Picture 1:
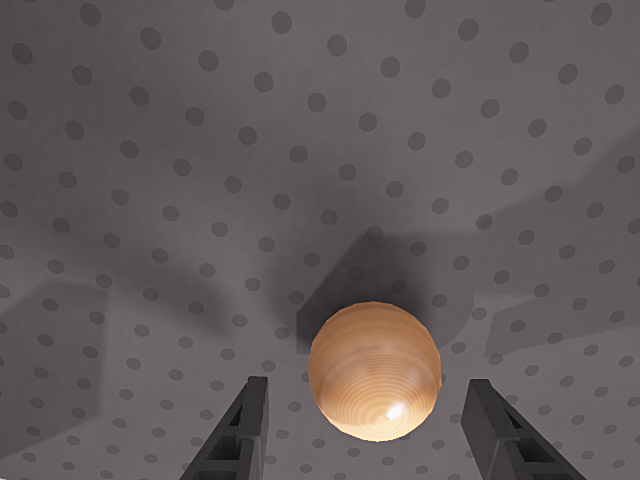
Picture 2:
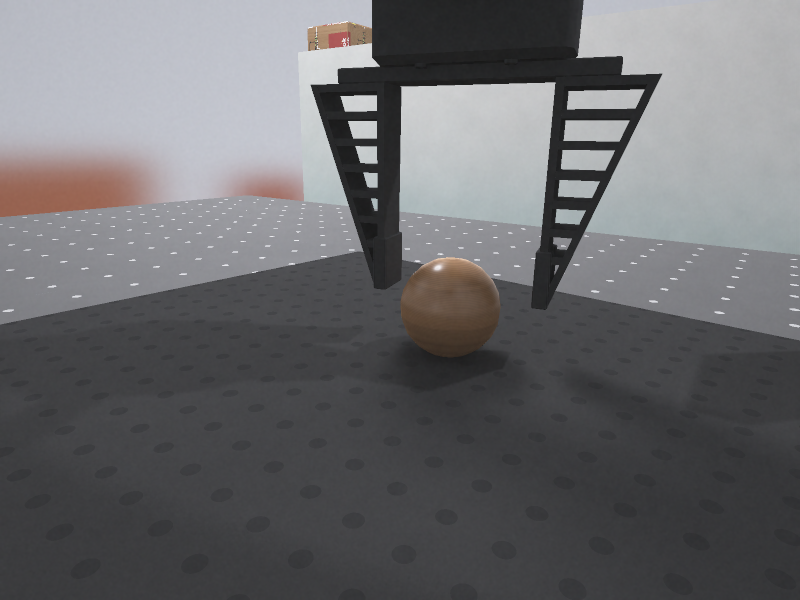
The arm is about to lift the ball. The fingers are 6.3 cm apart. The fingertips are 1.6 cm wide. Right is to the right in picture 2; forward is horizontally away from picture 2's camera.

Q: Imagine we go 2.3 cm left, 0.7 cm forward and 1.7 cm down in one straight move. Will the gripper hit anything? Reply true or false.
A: true
